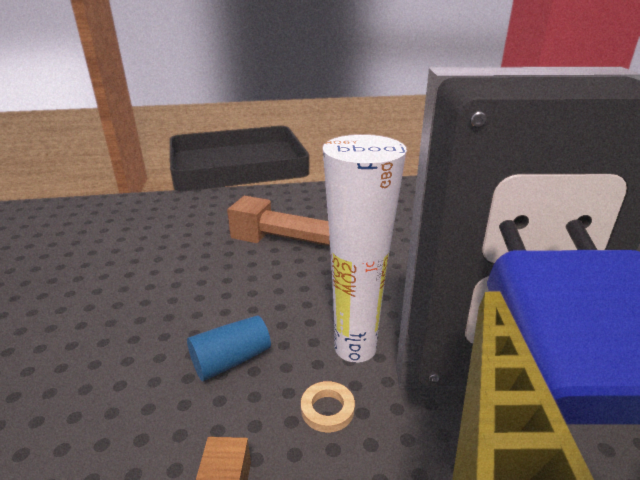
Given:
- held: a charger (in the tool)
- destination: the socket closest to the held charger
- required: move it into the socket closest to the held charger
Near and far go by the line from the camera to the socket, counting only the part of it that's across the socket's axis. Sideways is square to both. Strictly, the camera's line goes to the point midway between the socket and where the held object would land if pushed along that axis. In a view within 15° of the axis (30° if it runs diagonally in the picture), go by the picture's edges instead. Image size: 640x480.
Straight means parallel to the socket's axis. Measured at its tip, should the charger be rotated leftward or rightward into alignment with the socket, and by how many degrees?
Leftward, 11°
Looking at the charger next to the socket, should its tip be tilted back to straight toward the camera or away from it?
Its tip should be tilted back away from the camera.
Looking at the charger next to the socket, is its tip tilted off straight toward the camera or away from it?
Its tip is tilted off toward the camera.
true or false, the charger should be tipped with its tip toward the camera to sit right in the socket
false
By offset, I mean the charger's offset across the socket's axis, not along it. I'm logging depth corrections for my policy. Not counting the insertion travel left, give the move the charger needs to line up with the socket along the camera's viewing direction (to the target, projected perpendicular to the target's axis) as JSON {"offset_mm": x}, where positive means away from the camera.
{"offset_mm": 7.8}
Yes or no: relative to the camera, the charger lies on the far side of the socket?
No
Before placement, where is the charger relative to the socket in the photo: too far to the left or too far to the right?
It's too far to the left.
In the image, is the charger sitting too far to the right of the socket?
No
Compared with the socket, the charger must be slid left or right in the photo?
Right
